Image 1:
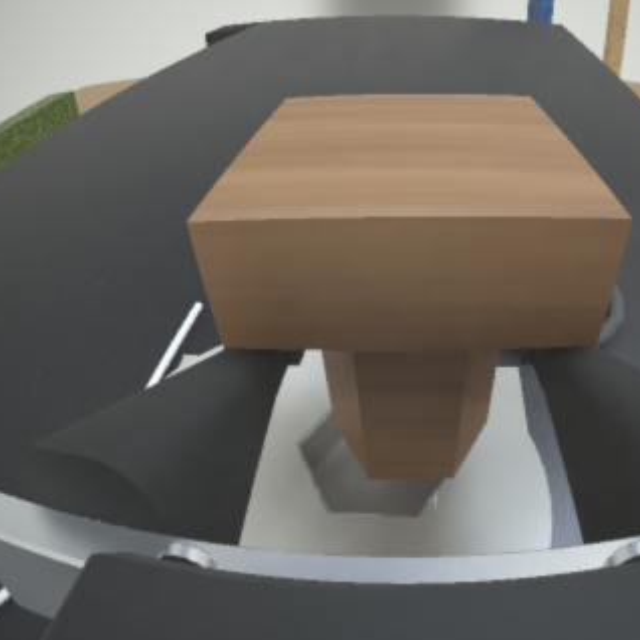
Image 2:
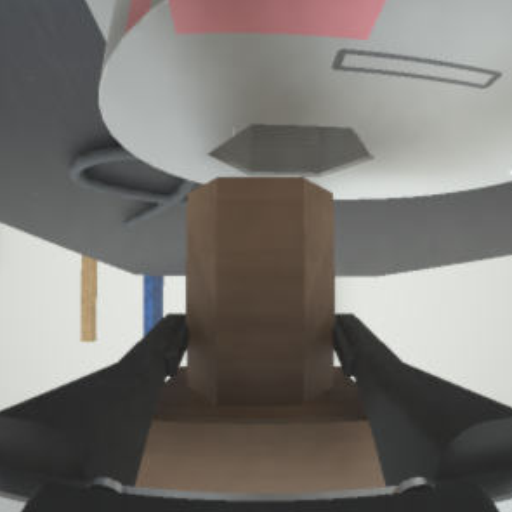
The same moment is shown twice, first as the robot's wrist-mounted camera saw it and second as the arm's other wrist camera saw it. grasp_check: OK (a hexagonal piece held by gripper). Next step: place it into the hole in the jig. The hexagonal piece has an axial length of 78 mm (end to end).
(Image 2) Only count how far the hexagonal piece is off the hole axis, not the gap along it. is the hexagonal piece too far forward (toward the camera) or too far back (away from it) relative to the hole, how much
too far back, 1.6 mm
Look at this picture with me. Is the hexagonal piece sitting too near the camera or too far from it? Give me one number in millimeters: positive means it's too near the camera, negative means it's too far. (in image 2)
-1.6 mm
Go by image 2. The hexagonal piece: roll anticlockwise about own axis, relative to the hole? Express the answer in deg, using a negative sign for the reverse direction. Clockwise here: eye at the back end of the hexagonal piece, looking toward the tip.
2
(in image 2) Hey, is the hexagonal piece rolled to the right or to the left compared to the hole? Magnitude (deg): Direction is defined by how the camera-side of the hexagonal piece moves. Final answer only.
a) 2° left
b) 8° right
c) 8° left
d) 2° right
a
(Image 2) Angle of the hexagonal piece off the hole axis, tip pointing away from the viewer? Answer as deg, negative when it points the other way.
-2
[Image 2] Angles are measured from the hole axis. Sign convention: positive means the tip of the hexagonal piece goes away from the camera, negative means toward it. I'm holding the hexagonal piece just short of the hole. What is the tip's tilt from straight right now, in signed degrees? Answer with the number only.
-2
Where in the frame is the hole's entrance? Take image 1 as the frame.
(378, 449)
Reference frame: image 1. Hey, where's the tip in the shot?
(410, 423)
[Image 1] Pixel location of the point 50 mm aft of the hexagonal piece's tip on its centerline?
(409, 269)
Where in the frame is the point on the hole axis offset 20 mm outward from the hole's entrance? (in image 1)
(373, 408)
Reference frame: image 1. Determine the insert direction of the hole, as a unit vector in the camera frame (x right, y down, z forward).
[0.01, 0.80, 0.60]
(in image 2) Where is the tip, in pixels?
(260, 192)
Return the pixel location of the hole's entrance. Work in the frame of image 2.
(292, 155)
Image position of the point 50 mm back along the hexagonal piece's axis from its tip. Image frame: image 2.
(260, 372)
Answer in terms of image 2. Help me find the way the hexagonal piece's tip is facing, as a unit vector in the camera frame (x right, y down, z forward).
[0.00, -1.00, 0.05]
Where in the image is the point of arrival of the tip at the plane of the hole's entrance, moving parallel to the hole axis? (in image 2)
(260, 157)
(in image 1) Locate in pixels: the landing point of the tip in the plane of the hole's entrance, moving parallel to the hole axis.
(410, 443)
